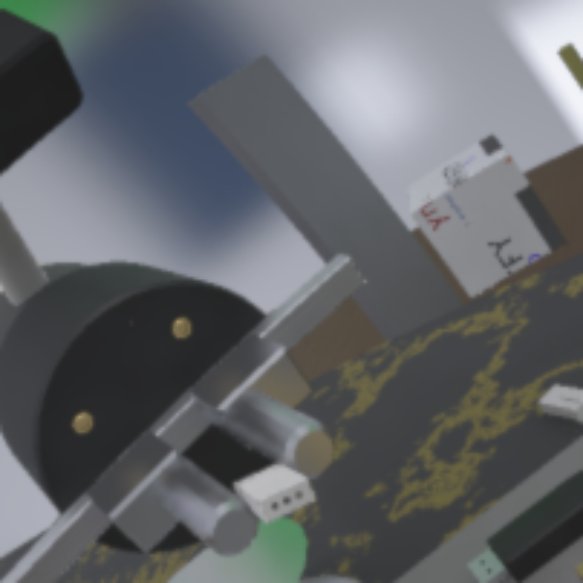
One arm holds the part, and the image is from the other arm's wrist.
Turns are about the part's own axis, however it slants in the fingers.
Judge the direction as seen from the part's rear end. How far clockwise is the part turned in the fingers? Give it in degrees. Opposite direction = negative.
-19

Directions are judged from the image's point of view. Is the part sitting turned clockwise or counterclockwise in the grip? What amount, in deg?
Clockwise, 19°

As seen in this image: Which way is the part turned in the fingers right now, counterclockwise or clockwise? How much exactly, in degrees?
Clockwise, 19°
